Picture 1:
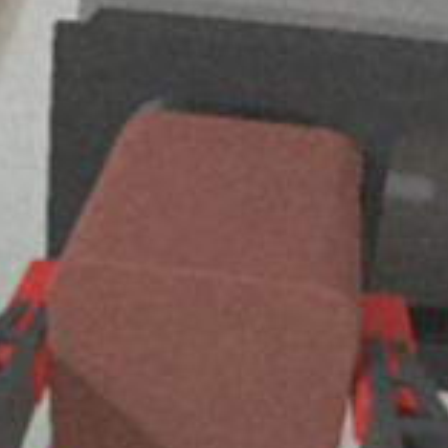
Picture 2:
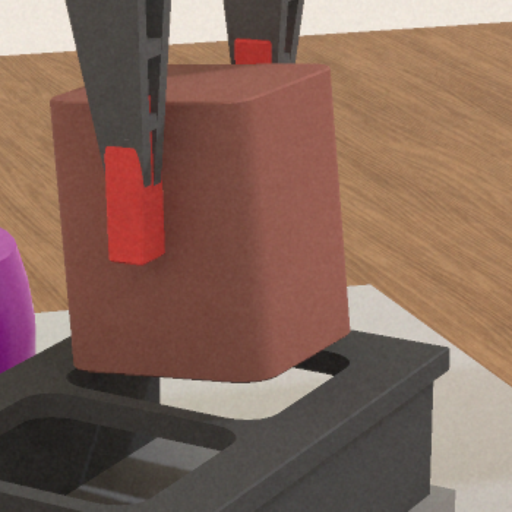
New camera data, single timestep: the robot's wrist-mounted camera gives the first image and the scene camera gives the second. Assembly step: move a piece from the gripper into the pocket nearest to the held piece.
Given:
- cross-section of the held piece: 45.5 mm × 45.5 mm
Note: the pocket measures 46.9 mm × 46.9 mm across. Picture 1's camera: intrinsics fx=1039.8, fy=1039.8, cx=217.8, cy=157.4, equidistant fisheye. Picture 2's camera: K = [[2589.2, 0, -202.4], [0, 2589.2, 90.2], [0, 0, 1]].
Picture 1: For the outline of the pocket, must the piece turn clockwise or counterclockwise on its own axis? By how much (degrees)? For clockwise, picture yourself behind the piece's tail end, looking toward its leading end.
0°
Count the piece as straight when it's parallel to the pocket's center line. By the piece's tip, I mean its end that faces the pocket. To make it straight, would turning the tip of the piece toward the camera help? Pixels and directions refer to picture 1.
No
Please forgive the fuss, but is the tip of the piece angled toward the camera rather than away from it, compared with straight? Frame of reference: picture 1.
Yes
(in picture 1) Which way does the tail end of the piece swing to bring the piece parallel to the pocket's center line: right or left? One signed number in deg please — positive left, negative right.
-1
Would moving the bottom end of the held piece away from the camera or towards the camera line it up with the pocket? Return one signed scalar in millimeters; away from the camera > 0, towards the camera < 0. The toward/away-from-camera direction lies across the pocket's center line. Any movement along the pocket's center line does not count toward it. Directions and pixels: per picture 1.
0.3
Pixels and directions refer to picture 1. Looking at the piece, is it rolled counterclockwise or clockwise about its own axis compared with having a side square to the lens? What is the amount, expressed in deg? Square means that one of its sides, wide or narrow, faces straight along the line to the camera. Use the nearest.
6° counterclockwise
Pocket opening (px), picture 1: (239, 219)
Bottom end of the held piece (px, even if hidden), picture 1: (232, 225)
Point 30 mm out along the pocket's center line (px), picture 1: (228, 283)
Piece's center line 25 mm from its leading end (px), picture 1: (218, 293)
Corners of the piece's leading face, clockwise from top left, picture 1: (124, 108), (360, 134), (331, 331), (118, 305)
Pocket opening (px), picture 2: (208, 369)
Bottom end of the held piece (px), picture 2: (212, 349)
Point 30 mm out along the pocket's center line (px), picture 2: (210, 229)
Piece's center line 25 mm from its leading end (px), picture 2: (202, 231)
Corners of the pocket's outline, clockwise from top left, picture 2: (52, 381), (162, 320), (361, 357), (260, 424)
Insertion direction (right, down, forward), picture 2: [0.03, 0.97, 0.23]
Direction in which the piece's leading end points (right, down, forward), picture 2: [0.10, 0.98, 0.14]
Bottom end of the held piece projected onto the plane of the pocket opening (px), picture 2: (212, 368)
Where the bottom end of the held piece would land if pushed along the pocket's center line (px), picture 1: (233, 217)
